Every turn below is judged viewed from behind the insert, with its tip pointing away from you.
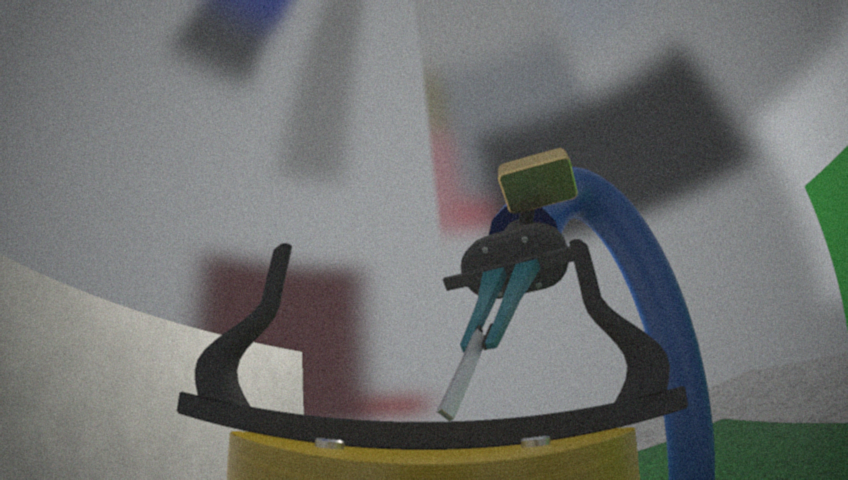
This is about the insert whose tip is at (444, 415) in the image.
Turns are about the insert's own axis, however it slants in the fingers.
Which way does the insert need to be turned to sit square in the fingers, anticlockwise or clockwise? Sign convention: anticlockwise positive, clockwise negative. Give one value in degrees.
31
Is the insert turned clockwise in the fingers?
yes
